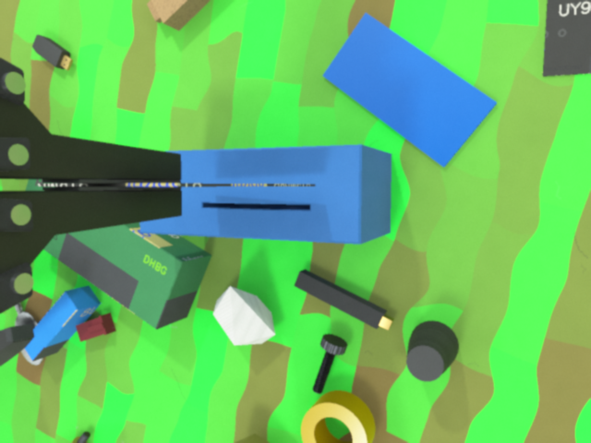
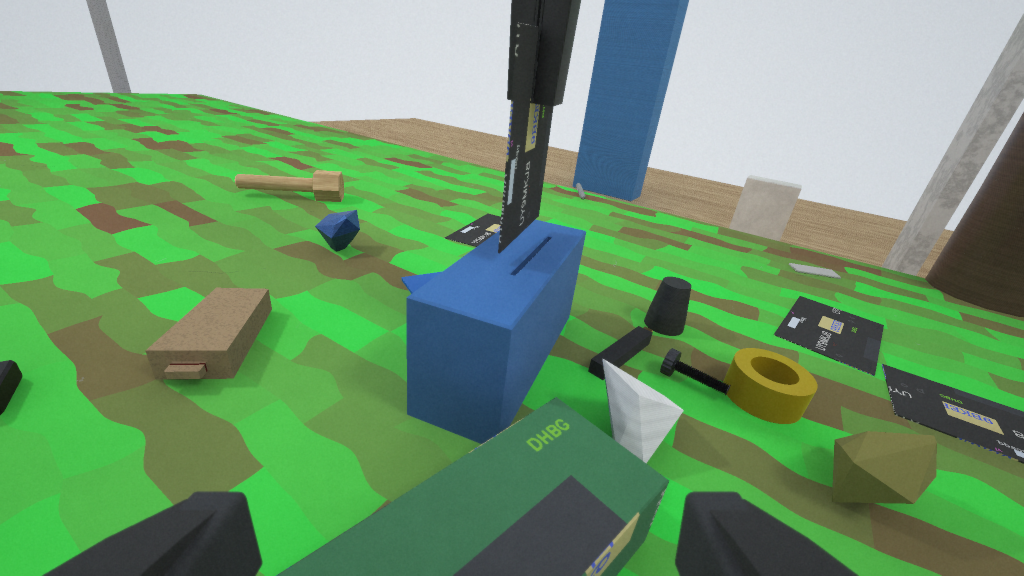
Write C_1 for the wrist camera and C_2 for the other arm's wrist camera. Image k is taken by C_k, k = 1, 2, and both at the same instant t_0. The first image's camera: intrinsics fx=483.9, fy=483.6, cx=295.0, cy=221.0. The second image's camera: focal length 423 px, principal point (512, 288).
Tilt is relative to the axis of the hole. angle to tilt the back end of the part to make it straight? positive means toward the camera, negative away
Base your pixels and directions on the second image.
-3°
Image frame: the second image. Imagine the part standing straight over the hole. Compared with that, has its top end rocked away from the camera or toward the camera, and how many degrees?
Toward the camera, 3 degrees.
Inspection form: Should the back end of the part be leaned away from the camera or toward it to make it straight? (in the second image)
The back end should be leaned 3° away from the camera.
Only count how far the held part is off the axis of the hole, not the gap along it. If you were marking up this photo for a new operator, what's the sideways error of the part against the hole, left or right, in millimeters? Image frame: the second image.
Left, 7.4 mm
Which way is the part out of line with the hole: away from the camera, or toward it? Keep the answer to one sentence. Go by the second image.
It is out of line away from the camera.
